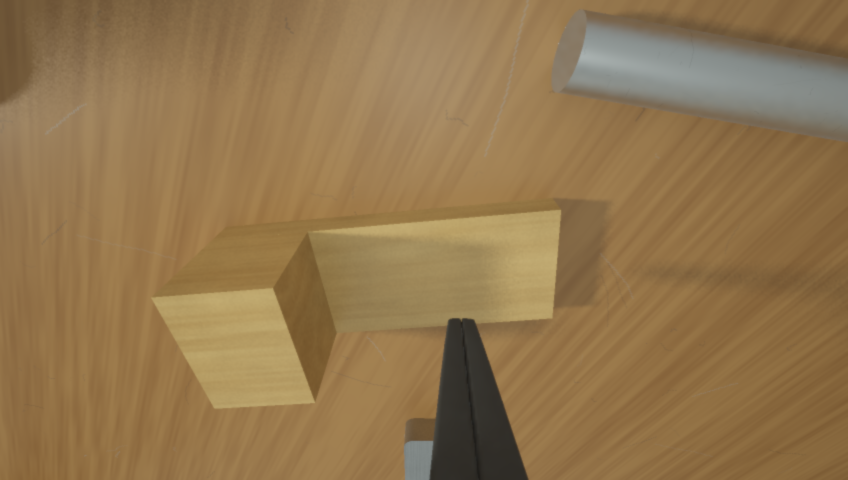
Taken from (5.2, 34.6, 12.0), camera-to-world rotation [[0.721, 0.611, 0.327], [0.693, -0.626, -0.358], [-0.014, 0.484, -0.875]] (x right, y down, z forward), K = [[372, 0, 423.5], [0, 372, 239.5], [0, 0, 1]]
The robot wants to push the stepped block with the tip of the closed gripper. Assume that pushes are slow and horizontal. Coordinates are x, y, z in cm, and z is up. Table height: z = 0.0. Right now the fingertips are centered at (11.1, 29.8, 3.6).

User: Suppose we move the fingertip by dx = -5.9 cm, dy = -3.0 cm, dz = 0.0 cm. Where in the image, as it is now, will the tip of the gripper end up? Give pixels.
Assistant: (232, 267)

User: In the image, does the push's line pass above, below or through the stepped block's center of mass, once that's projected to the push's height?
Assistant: Above it

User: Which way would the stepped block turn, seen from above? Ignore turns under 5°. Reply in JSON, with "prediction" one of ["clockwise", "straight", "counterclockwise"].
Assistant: {"prediction": "counterclockwise"}

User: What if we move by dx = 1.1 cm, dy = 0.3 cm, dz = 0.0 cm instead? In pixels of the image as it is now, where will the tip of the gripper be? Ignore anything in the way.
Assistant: (494, 338)

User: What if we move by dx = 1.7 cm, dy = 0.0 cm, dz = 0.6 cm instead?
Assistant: (501, 369)
